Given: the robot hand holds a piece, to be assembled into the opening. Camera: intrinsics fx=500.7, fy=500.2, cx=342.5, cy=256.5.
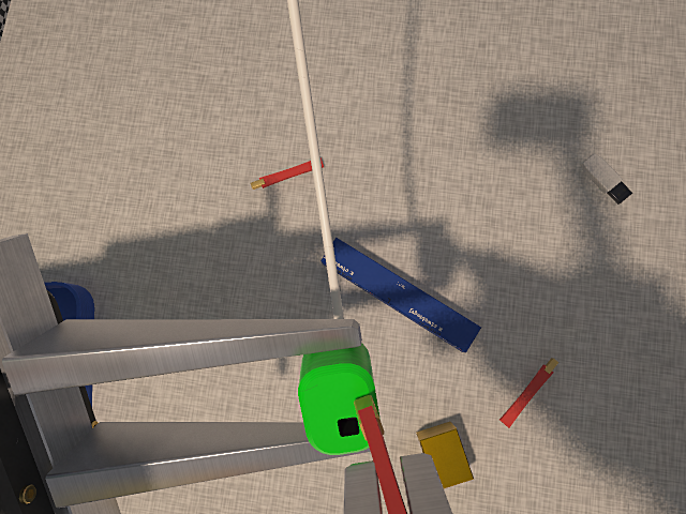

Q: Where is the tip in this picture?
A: [364, 405]
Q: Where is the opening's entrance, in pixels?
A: [348, 426]
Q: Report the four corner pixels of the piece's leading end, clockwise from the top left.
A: [352, 400], [370, 393], [376, 409], [358, 416]
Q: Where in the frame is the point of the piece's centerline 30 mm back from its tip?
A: [390, 487]
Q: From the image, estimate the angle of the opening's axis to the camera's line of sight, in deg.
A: 33.6°
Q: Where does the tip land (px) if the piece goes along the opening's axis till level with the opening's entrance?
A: [364, 402]
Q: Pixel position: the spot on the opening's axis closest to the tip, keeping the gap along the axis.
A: [348, 429]
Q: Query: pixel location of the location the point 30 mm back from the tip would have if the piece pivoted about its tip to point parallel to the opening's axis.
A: [374, 489]
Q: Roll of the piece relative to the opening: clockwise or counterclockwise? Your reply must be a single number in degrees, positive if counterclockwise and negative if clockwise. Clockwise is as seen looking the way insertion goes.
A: 9.8
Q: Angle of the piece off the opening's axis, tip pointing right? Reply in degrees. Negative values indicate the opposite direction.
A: -5.8
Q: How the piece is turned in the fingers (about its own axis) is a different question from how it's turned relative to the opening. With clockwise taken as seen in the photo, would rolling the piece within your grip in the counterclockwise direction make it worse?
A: Yes
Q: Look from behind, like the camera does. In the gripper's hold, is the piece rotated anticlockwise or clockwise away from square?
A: It's rotated anticlockwise by 9.8 degrees.
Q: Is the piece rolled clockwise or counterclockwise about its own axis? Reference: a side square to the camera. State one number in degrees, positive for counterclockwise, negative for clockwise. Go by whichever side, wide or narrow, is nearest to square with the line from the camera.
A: 3.2
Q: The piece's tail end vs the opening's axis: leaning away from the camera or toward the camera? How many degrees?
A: toward, 0.4°
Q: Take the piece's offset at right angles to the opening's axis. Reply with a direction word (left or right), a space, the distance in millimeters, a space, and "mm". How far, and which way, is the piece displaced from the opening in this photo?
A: right 4.6 mm
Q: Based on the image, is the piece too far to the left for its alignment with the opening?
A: No
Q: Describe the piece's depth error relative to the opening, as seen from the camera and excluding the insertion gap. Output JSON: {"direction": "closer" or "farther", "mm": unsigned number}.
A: {"direction": "closer", "mm": 6.6}
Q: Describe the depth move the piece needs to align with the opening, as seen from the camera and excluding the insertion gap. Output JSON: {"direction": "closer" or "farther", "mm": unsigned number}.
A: {"direction": "farther", "mm": 6.6}
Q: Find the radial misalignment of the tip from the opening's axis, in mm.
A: 8.0 mm
